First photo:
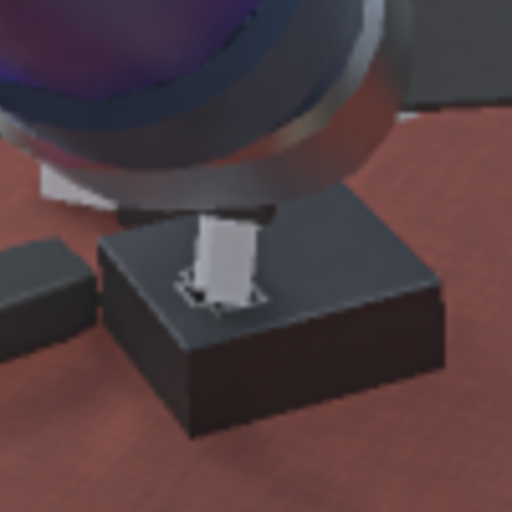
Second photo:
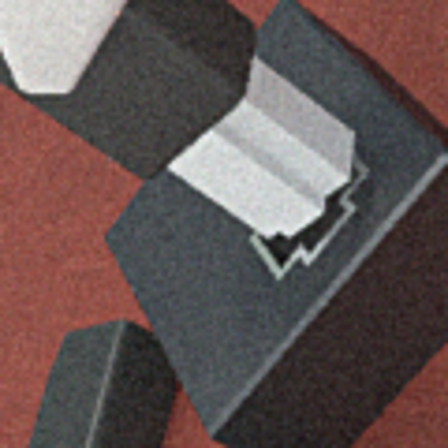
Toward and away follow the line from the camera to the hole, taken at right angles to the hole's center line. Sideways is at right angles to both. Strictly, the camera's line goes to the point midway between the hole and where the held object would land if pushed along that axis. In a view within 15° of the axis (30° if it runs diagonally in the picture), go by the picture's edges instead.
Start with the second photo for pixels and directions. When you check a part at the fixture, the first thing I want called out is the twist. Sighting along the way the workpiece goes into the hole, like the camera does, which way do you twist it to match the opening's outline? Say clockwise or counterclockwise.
counterclockwise
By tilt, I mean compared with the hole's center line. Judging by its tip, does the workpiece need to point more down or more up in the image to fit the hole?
up
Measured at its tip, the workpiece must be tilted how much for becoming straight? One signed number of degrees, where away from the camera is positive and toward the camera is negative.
+8.6°
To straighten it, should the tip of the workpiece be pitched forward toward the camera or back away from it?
The tip should be pitched back away from the camera.
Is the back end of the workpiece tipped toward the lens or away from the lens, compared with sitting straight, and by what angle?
Away from the lens, 8.6°
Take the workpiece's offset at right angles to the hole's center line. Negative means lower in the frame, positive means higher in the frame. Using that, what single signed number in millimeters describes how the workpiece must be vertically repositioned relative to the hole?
-1.8 mm
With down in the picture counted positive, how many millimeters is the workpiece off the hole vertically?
-1.8 mm
